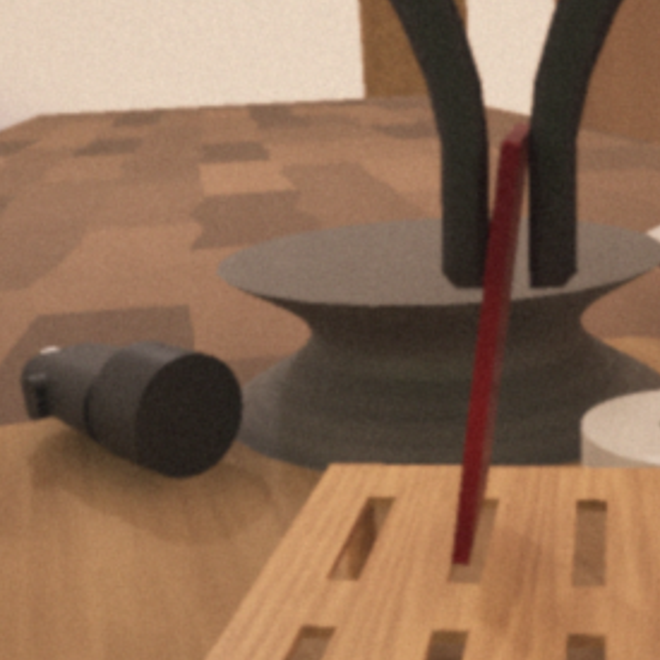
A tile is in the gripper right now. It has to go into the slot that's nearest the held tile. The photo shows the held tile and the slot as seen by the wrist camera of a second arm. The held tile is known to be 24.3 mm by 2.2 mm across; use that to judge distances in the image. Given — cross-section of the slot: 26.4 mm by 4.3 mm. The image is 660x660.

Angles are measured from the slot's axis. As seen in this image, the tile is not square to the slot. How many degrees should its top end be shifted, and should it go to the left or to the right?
8 degrees, to the left

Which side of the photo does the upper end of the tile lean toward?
The right.

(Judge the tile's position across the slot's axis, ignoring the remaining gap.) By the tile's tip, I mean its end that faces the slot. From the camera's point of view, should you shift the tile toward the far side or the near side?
The far side

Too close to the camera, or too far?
Too close.
